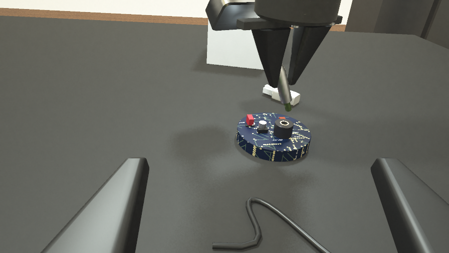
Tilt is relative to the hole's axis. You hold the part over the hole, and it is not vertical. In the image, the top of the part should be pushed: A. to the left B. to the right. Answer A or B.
B
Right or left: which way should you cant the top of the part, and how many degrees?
Right, 20 degrees
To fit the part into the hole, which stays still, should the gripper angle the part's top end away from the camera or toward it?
Angle the top end 10 degrees away from the camera.
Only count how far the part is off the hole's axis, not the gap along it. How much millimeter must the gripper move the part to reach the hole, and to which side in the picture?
1.7 mm to the left
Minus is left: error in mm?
1.7 mm
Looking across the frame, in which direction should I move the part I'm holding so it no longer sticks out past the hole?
To the left.
